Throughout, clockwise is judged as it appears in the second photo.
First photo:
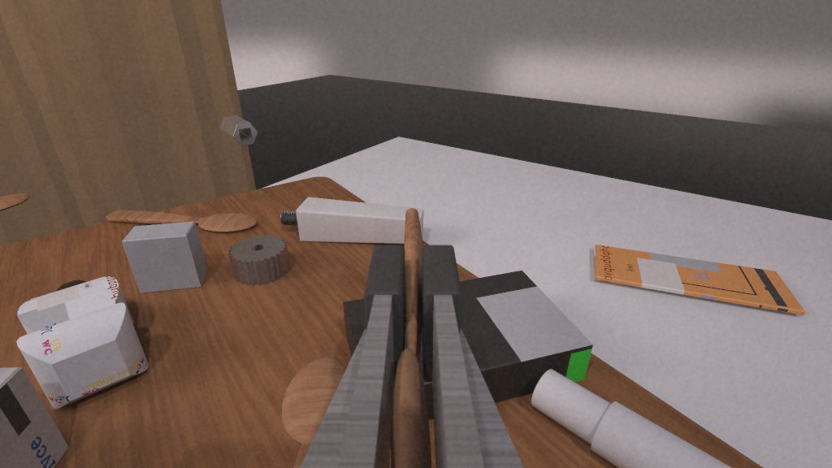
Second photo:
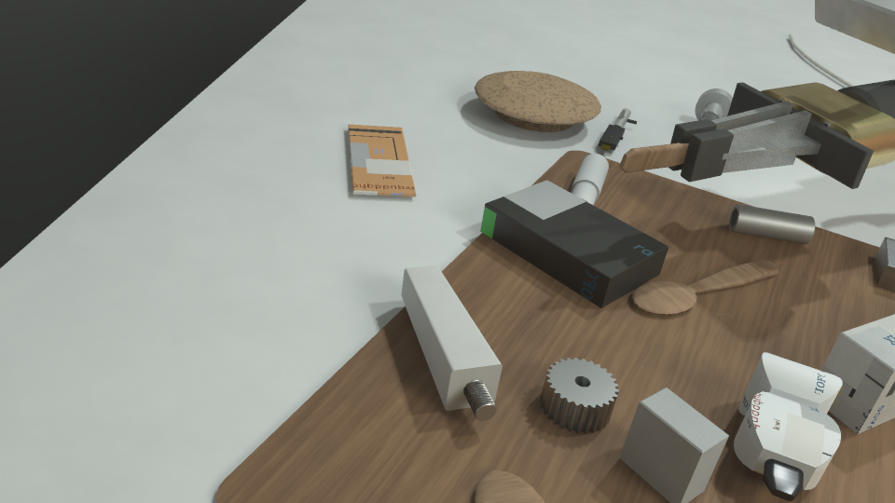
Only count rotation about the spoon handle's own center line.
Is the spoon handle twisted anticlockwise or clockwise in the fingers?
Clockwise

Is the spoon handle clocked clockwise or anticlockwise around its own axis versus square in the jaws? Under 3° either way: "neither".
Clockwise
